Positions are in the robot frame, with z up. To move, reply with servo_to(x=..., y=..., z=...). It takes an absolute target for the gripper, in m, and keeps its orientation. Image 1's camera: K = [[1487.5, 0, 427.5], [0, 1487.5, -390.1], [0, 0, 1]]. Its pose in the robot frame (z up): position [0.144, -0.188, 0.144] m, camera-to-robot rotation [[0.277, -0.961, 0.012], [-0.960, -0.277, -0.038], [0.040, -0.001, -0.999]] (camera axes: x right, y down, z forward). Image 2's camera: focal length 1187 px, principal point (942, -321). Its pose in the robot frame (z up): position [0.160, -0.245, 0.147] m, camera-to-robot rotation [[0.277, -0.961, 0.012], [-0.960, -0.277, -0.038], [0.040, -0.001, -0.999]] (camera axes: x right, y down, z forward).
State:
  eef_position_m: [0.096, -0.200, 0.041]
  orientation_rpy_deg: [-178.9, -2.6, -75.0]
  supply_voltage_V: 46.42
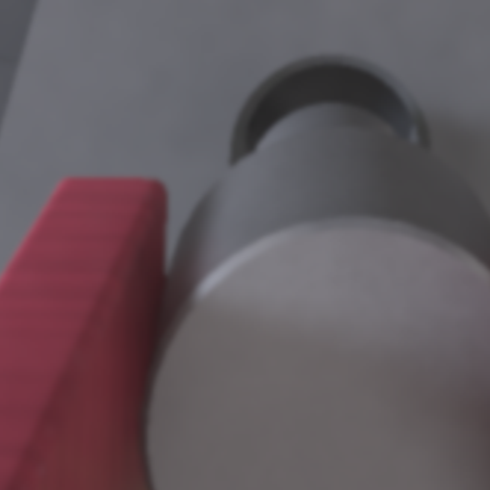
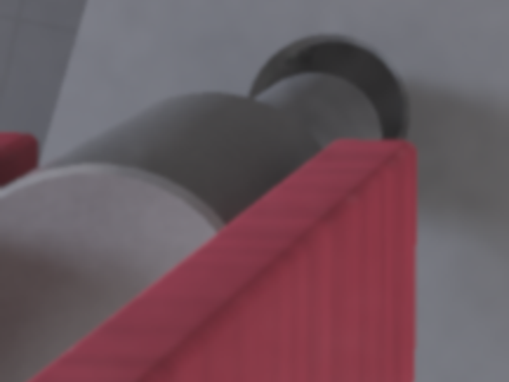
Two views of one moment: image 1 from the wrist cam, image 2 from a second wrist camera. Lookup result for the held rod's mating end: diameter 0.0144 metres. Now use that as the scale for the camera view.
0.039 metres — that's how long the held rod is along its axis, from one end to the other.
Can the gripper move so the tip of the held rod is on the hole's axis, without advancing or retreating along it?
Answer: servo_to(x=0.097, y=-0.200, z=0.041)
